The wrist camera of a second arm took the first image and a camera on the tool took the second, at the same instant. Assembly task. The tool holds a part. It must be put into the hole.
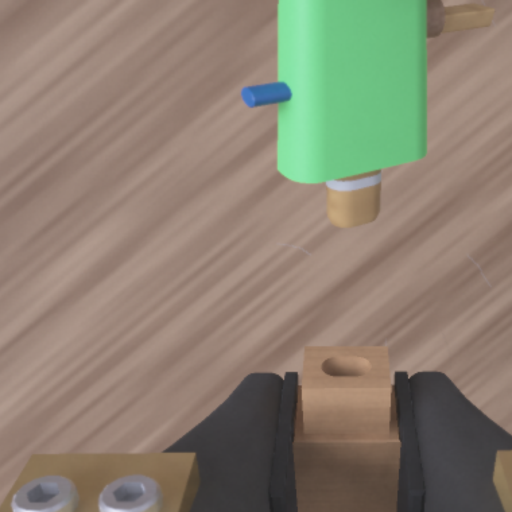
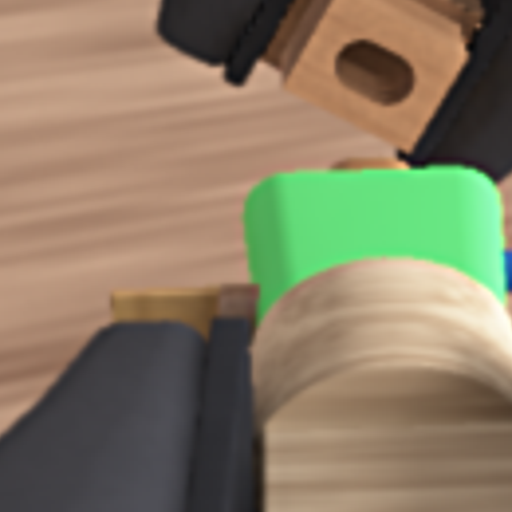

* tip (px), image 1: [353, 218]
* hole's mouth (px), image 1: [346, 366]
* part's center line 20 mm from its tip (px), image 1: [354, 26]
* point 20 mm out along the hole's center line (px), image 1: [345, 228]
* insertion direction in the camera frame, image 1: [0.00, 0.78, 0.63]
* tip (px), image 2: [368, 180]
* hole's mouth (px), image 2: [374, 73]
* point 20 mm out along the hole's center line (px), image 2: [386, 172]
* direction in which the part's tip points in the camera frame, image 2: [-0.07, -0.47, 0.88]
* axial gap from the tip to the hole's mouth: 20.7 mm
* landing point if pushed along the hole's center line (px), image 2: [358, 77]
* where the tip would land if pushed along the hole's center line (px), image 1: [353, 362]
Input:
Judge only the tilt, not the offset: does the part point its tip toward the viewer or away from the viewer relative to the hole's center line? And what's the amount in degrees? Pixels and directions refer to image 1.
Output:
0°
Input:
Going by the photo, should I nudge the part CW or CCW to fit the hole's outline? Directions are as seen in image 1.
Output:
Nudge it 30° CW.
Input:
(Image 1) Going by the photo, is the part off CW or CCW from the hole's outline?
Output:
It's off 30° CCW.
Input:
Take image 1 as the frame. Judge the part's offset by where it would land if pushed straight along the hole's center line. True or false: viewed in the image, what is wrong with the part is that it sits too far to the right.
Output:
True
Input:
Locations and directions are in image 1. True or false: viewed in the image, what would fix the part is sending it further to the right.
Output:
False
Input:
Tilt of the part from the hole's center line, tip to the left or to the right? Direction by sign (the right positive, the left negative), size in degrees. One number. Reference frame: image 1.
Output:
0
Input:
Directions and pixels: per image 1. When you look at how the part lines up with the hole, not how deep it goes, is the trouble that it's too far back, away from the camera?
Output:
Yes
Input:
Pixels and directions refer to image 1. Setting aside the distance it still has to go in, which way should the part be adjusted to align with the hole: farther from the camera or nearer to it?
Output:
Nearer
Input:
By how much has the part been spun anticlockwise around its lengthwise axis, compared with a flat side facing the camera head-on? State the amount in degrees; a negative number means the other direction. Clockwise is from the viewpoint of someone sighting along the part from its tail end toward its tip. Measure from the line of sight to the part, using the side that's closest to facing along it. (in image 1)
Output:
31
